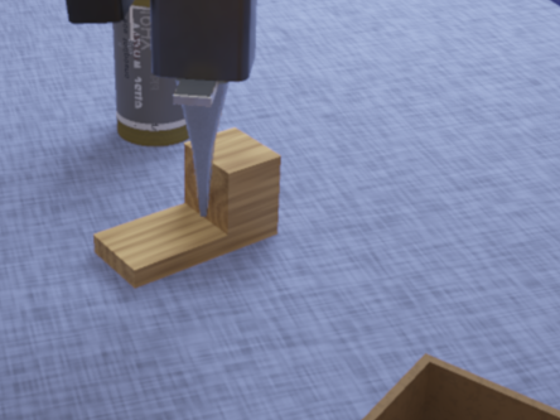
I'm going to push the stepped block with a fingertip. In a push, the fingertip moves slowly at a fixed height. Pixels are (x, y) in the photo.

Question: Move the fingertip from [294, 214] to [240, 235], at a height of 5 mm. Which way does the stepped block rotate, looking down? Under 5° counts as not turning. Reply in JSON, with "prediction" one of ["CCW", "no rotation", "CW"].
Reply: {"prediction": "CW"}

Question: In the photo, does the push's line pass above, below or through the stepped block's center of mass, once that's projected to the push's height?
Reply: Below it

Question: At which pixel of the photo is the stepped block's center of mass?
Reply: [211, 204]
